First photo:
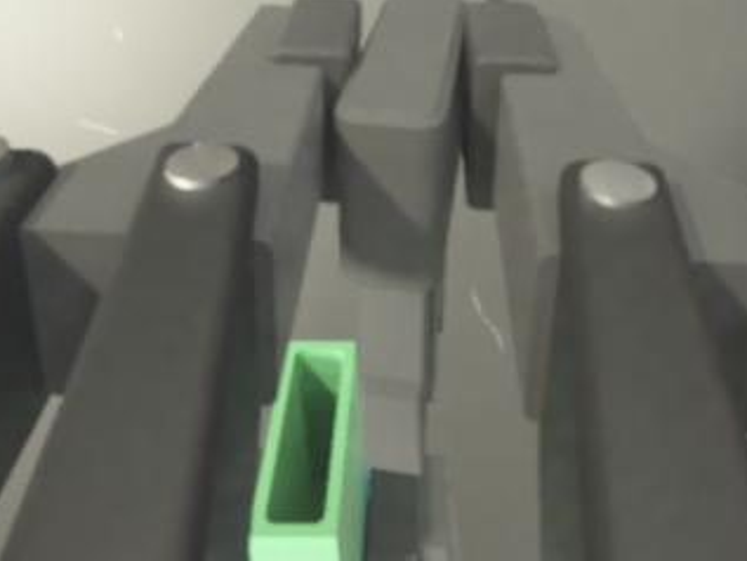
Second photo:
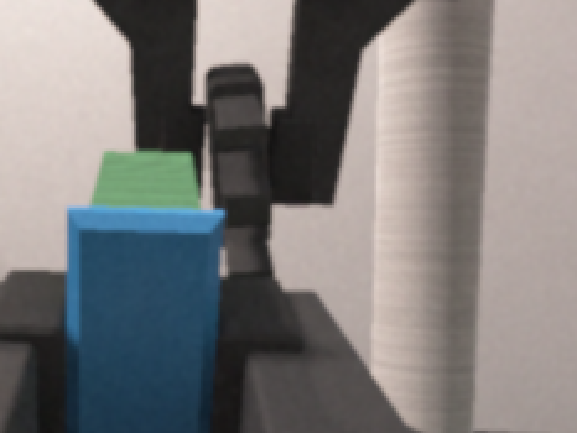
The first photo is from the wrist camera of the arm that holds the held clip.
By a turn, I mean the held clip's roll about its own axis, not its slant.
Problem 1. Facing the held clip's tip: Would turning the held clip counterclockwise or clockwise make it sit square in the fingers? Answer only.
Clockwise
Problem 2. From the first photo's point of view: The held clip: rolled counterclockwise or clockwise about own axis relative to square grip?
Clockwise
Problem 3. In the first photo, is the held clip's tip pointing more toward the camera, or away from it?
Away
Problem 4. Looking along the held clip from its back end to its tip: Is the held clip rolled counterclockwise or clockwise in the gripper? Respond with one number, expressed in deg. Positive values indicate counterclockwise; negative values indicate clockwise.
-7
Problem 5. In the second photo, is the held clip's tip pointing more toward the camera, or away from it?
Toward
